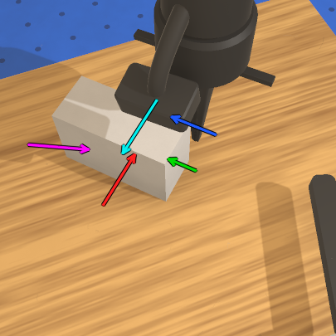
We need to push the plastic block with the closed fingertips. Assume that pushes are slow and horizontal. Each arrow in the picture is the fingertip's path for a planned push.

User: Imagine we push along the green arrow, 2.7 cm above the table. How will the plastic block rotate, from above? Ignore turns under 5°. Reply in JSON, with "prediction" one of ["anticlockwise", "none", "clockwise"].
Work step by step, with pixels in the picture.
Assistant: The push goes from [195, 170] to [169, 159].
In the picture, it goes mostly left.
The center of mass is at [124, 139]. Projected to the push's height, it's at [125, 145].
The push's line passes through the center of mass.
Pushing left, through the center of mass, slides it with almost no turn.
Answer: {"prediction": "none"}
